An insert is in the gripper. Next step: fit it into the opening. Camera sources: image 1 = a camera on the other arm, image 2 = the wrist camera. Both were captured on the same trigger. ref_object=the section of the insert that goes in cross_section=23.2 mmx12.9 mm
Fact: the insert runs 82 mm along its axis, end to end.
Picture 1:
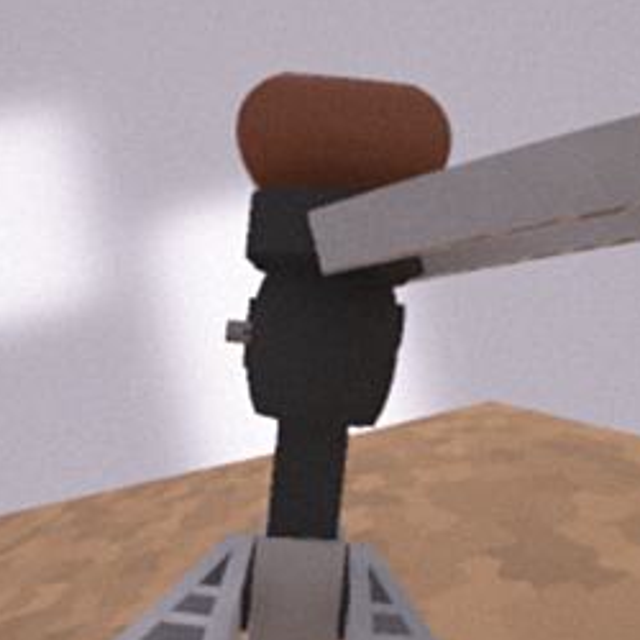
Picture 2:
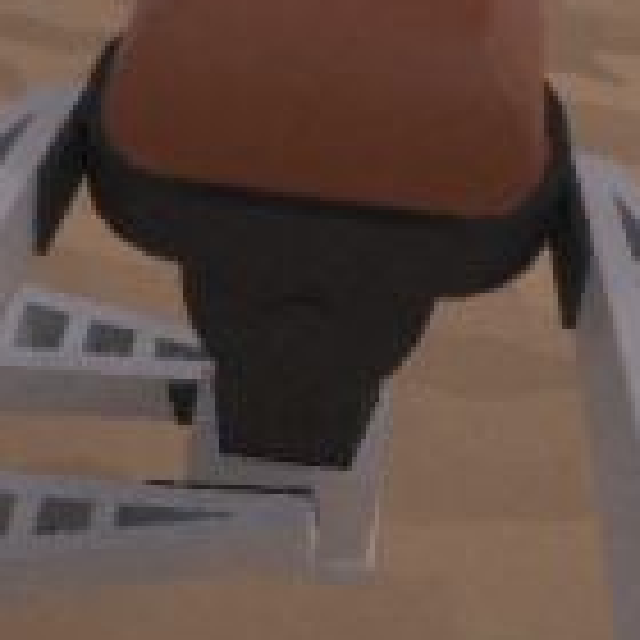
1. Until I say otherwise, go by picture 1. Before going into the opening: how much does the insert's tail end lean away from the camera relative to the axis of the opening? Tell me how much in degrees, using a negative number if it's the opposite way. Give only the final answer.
0
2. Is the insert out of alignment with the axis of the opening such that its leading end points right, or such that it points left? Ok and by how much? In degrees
0°
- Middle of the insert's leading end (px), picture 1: (303, 525)
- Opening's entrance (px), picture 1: (303, 526)
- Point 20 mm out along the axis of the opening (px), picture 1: (313, 423)
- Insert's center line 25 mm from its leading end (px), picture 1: (317, 395)
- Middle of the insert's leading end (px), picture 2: (291, 421)
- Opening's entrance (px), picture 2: (290, 422)
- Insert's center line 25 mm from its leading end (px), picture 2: (305, 309)
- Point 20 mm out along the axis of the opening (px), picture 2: (301, 334)
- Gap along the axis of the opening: 0 mm
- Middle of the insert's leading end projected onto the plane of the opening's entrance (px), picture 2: (291, 422)
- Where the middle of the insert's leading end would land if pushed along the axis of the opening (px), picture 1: (303, 526)
